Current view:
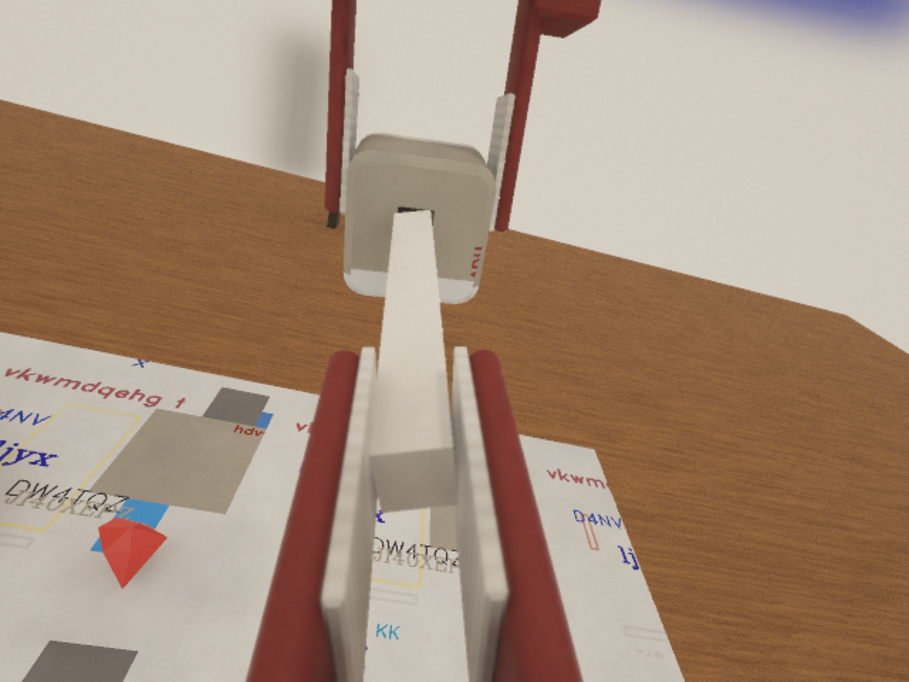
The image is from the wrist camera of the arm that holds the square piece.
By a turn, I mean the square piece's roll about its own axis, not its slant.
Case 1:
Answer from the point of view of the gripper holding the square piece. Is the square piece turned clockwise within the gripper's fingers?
no

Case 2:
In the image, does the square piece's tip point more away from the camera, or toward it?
away

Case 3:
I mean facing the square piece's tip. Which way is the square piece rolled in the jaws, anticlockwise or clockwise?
clockwise
